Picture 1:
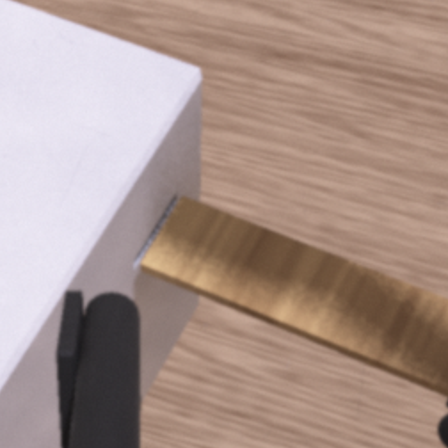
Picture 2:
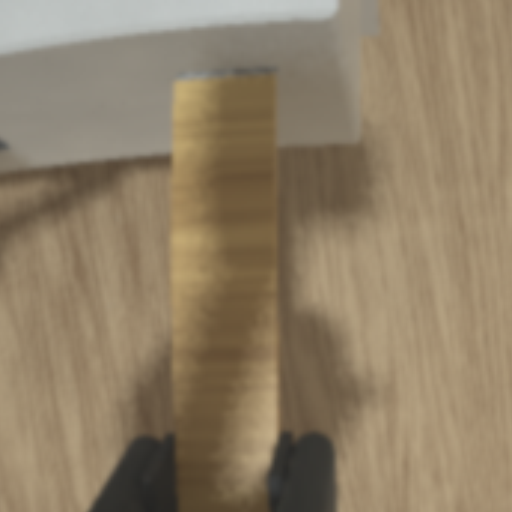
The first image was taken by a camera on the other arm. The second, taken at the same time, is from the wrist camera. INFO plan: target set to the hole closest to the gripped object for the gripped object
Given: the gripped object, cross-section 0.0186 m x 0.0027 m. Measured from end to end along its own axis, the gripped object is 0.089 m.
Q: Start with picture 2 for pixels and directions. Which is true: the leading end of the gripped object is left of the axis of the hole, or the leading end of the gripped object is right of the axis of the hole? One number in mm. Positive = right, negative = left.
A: -0.1
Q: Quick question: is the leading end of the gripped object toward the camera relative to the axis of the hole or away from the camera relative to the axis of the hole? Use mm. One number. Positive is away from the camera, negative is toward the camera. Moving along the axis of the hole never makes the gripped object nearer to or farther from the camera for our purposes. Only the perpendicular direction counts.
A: 0.0
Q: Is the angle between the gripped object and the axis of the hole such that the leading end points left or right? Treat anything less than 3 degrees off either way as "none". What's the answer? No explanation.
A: none
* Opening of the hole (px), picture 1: [155, 230]
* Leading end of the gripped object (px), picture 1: [161, 232]
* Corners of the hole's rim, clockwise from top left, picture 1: [176, 191], [177, 200], [134, 269], [133, 260]
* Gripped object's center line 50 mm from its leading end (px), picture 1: [395, 326]
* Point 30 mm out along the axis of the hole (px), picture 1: [292, 284]
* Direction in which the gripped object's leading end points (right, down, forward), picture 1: [-0.89, -0.39, 0.24]
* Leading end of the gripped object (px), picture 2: [225, 79]
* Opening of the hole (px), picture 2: [226, 72]
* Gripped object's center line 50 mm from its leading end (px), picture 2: [225, 350]
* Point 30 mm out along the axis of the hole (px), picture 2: [224, 231]
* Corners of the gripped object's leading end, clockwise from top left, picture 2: [174, 81], [275, 73], [277, 78], [177, 85]
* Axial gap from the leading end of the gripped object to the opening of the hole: 1.3 mm
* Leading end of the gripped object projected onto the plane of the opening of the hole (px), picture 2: [225, 72]
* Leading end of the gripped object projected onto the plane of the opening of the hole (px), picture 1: [155, 230]
